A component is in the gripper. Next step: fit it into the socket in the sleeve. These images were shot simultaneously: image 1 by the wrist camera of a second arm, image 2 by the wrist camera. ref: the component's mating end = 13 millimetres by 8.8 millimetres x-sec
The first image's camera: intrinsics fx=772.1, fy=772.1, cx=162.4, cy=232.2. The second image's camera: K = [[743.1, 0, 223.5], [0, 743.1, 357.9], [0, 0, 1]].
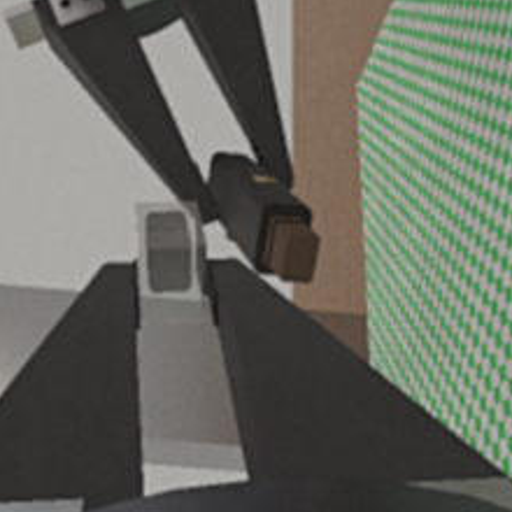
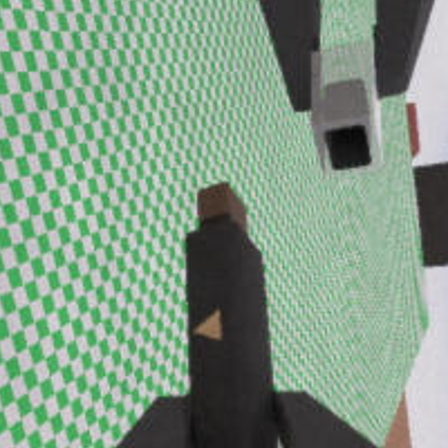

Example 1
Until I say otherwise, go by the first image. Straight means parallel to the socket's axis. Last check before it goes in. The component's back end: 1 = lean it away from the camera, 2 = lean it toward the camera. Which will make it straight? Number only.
2
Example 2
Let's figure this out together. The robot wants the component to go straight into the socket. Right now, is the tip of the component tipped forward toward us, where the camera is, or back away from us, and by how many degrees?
Forward toward us, 2 degrees.
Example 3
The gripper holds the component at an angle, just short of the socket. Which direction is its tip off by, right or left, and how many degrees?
Right, 7 degrees
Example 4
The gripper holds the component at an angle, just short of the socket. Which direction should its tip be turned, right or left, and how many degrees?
Left, 7 degrees
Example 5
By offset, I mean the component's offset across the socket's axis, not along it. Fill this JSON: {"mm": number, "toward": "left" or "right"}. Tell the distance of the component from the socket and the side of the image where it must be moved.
{"mm": 29.1, "toward": "left"}
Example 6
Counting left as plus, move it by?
29.1 mm
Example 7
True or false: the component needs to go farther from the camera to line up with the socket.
False
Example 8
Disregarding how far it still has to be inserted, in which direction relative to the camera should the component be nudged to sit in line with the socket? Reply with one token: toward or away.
toward
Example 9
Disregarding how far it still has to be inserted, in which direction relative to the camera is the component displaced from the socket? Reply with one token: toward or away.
away
